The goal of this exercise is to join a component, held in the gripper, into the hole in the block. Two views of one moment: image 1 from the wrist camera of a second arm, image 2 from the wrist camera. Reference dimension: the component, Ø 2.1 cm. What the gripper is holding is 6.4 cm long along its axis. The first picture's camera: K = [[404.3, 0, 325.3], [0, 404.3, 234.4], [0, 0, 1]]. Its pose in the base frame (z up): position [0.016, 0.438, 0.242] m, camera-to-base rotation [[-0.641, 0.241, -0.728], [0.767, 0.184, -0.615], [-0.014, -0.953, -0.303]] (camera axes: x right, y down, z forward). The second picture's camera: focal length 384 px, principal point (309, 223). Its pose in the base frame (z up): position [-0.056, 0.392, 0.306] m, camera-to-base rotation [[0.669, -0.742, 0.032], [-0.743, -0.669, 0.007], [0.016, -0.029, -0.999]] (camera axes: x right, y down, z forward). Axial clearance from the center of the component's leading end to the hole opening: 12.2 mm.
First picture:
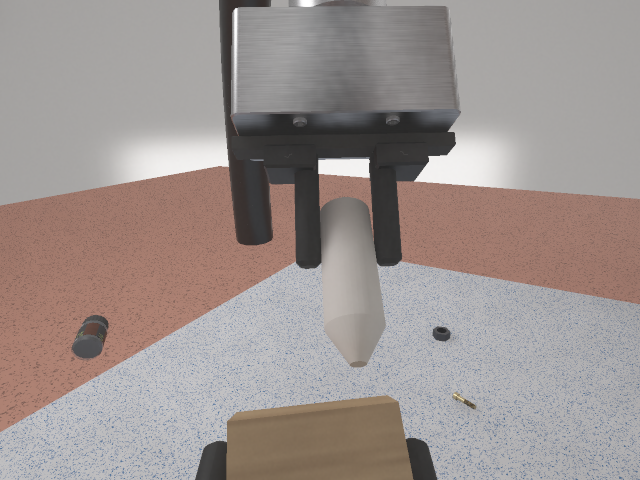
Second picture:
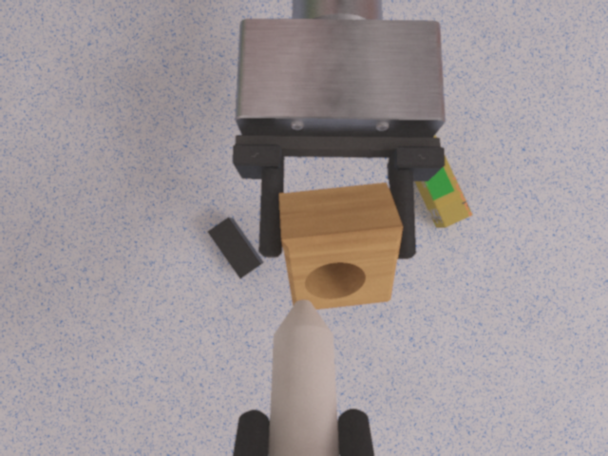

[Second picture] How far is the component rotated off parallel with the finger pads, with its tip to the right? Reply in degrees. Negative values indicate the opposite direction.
0
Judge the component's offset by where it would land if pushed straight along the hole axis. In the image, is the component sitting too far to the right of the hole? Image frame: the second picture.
No
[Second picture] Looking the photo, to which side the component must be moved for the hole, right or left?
Right
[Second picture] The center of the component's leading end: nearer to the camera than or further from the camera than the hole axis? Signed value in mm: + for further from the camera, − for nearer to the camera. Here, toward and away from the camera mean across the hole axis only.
-6.4
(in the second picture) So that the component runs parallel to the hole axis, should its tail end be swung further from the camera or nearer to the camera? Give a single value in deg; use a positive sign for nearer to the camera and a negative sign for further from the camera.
8
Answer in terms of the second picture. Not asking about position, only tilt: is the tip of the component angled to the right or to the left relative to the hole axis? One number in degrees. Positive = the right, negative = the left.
5
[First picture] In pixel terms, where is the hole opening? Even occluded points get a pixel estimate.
(319, 412)
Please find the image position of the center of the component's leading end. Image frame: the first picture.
(358, 364)
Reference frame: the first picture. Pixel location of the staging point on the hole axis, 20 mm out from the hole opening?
(312, 348)
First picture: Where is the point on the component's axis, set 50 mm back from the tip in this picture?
(346, 240)
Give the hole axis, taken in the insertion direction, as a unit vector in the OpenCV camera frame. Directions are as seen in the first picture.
[0.11, 0.87, -0.49]
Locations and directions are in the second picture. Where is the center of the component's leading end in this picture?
(303, 302)
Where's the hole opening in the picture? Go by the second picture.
(335, 281)
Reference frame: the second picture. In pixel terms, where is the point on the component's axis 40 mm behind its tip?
(303, 423)
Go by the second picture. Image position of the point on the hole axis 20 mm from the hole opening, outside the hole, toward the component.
(342, 326)
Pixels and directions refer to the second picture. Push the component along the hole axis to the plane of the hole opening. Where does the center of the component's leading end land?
(300, 276)
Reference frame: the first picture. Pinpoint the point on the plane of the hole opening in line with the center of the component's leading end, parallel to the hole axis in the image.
(364, 405)
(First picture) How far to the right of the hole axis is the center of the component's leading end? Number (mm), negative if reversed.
14.2
